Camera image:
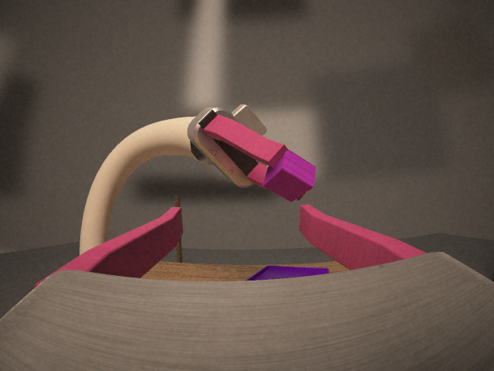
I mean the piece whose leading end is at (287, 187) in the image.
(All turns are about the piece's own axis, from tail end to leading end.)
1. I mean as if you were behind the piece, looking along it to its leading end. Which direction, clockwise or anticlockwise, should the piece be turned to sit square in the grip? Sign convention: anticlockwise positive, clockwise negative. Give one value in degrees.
27.3
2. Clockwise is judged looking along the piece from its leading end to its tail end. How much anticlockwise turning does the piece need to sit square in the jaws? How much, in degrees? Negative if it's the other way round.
-27.3
